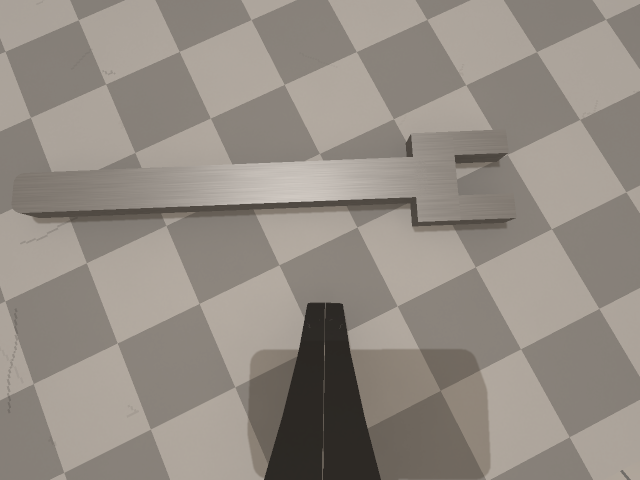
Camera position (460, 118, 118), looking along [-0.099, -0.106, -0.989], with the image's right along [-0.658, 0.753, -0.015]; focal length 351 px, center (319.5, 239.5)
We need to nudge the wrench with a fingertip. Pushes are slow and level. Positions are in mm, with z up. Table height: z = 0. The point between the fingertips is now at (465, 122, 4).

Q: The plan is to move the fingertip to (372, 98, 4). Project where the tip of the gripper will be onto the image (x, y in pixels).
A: (447, 61)

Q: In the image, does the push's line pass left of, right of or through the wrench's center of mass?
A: Right of it

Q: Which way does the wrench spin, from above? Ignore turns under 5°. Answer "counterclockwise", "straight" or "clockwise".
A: counterclockwise
